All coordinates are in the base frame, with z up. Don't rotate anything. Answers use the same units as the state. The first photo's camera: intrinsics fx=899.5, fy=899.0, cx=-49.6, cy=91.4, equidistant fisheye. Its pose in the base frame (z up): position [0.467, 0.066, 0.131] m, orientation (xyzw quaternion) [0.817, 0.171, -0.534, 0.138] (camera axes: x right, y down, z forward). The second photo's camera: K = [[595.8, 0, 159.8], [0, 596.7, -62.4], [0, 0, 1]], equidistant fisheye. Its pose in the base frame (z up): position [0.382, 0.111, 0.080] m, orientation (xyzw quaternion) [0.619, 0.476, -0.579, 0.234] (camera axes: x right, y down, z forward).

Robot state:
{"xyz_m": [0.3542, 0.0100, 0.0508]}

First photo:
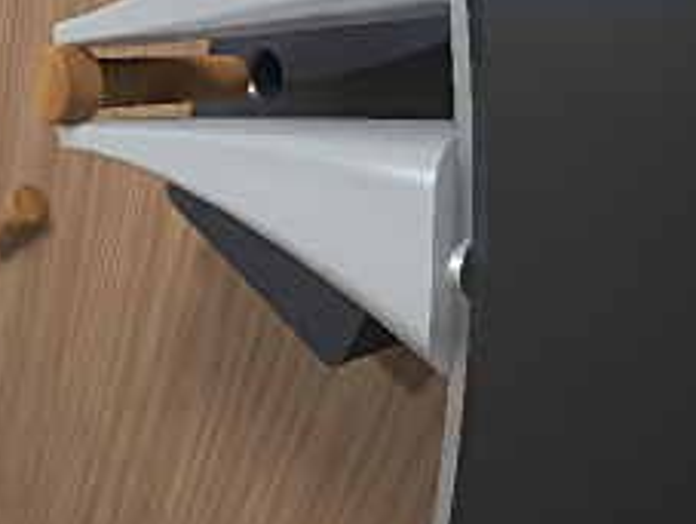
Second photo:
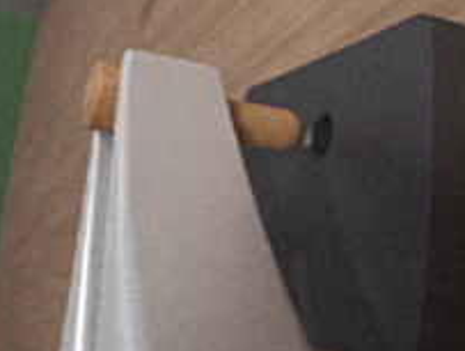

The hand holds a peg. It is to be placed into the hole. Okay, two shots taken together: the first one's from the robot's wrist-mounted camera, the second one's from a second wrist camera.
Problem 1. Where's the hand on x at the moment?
0.3542

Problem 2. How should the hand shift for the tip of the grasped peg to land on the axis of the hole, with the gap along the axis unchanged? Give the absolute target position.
[0.3542, 0.0101, 0.0508]

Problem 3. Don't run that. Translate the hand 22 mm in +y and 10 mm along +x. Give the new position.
[0.3642, 0.0320, 0.0508]
